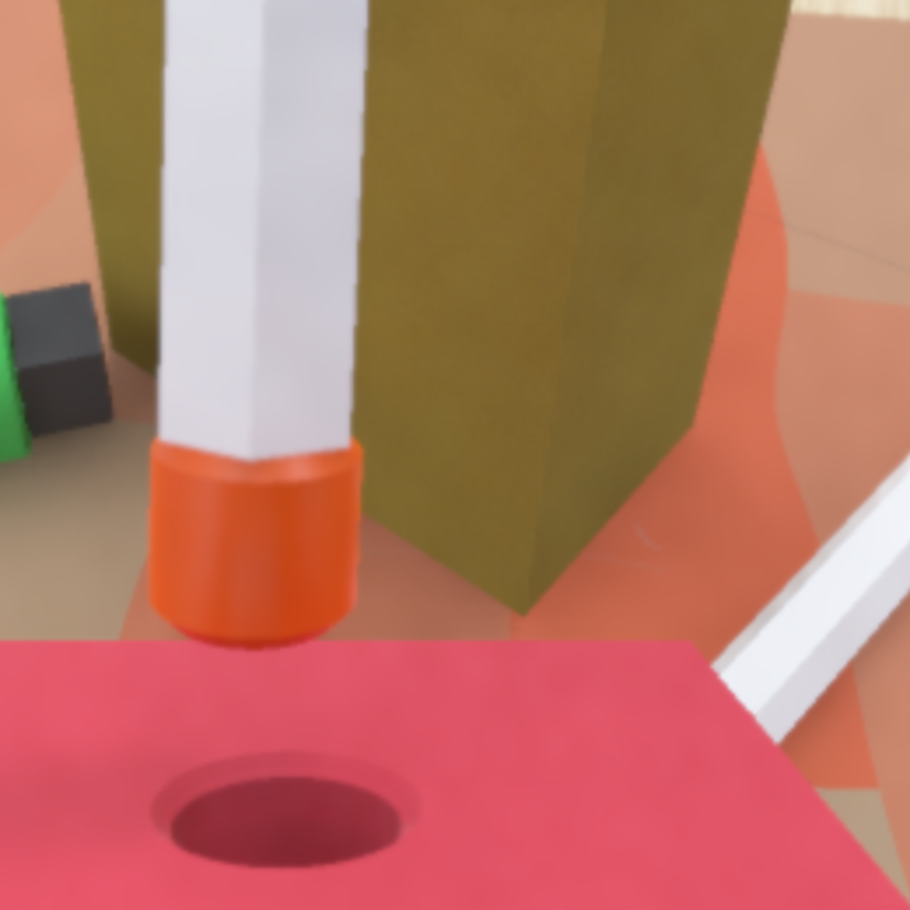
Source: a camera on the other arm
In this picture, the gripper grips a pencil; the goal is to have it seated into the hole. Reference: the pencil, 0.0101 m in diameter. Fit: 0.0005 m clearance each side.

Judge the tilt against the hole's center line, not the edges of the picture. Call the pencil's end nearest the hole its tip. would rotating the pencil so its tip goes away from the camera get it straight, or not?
no

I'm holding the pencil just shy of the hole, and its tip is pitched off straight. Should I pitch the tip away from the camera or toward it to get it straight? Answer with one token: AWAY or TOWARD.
TOWARD

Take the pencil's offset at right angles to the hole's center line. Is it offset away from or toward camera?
Away

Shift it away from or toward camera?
Toward

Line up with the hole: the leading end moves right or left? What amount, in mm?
Right, 1.7 mm

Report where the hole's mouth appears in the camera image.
(286,804)

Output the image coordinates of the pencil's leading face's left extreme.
(169,612)

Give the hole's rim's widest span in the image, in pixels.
230 px

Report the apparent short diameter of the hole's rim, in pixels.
99 px

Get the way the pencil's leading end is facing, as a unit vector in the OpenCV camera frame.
[-0.04, 0.99, 0.16]

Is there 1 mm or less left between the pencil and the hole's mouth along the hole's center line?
No

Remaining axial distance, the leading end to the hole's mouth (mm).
9.0 mm

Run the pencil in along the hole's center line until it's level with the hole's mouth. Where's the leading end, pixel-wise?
(252,796)

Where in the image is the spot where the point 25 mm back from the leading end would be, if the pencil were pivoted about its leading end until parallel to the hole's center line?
(251,99)

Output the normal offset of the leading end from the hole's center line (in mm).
1.9 mm
